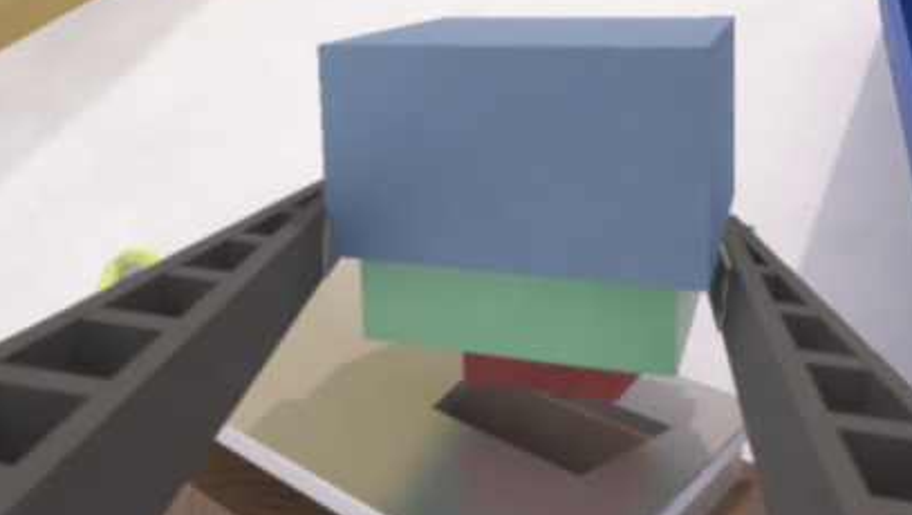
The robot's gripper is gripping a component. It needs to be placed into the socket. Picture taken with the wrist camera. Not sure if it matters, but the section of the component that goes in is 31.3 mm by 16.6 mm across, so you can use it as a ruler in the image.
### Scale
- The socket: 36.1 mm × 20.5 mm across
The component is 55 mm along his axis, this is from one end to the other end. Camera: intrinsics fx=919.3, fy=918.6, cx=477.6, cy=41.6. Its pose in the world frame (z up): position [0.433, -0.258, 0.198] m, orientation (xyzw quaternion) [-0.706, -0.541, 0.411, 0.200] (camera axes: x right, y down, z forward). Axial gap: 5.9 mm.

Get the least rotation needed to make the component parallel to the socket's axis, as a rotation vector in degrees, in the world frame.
[-3, 1, -2]
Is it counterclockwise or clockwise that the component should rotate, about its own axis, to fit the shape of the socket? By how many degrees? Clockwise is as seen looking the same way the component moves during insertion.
19° clockwise
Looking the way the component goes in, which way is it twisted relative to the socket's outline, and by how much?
Counterclockwise, 19°
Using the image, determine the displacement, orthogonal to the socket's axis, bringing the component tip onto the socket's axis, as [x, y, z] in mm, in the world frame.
[2.2, -1.7, 2.1]
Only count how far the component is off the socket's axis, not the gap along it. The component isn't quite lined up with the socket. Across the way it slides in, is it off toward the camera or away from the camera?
away
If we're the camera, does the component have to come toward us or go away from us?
toward us
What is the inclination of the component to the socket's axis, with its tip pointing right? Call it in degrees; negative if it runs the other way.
3
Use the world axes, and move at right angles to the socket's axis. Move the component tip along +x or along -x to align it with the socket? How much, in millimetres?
2.2 mm +x
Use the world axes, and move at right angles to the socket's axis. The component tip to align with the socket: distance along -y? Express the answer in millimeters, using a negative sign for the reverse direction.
1.7
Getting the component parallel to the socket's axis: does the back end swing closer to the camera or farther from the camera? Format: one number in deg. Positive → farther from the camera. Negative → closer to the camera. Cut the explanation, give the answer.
-1
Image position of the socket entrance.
(539,412)
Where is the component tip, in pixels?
(553,369)
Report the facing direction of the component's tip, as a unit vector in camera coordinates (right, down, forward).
[0.03, 0.99, 0.10]
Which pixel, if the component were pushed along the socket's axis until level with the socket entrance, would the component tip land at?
(552,404)
